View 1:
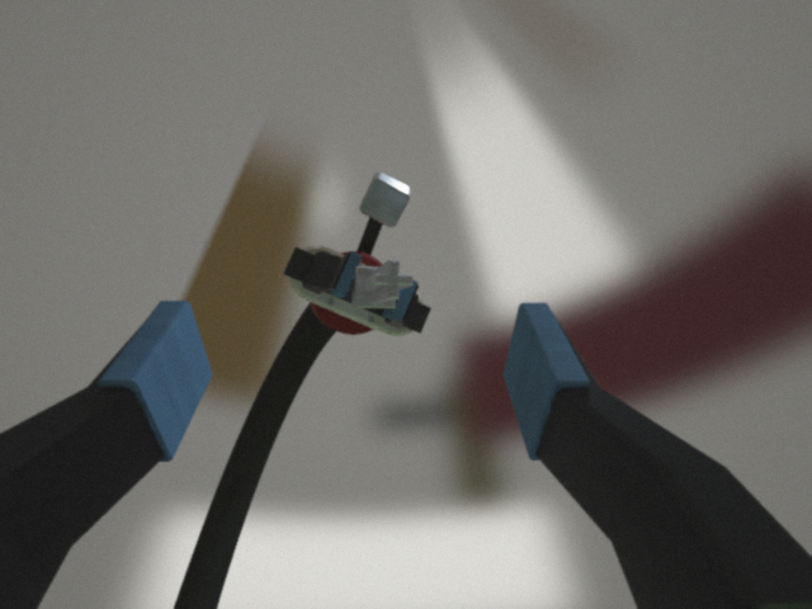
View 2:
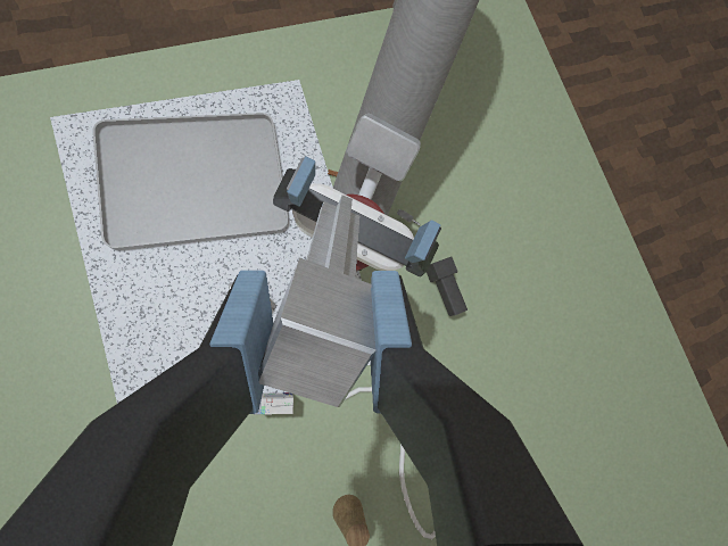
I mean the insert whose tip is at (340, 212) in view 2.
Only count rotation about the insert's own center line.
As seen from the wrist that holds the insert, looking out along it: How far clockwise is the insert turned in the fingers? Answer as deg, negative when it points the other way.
22.1
